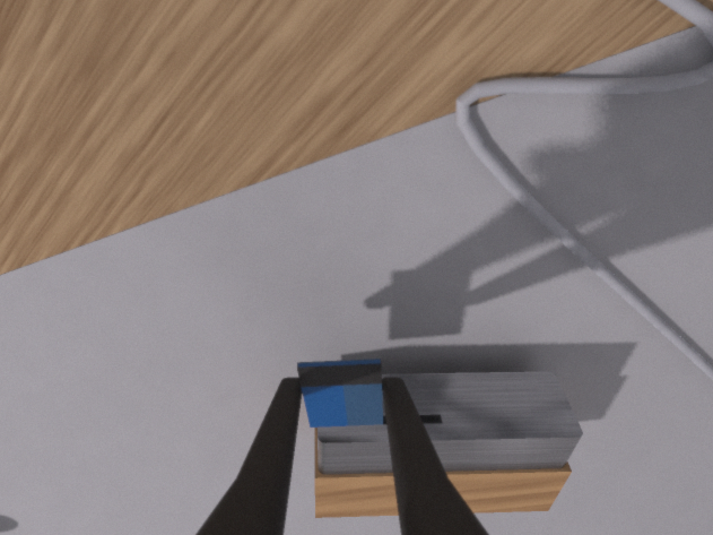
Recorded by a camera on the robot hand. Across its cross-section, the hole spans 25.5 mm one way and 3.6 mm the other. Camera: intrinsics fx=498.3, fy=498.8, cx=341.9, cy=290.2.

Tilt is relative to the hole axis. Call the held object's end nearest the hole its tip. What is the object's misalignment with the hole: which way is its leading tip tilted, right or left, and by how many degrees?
Right, 5 degrees
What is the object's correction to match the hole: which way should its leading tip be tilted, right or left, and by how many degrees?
Left, 5 degrees
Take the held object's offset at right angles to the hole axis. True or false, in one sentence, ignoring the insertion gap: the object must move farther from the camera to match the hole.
True, it must move farther from the camera.
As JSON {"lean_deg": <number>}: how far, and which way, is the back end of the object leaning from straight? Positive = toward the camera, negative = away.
{"lean_deg": 4}
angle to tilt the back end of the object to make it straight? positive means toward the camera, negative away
-4°
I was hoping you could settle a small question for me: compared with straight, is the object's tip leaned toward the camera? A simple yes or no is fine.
No
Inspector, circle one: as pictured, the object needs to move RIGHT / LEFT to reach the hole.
Right
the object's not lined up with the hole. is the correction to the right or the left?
to the right
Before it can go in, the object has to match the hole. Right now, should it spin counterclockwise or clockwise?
counterclockwise
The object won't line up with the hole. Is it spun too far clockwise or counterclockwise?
It's spun 2° too far clockwise.
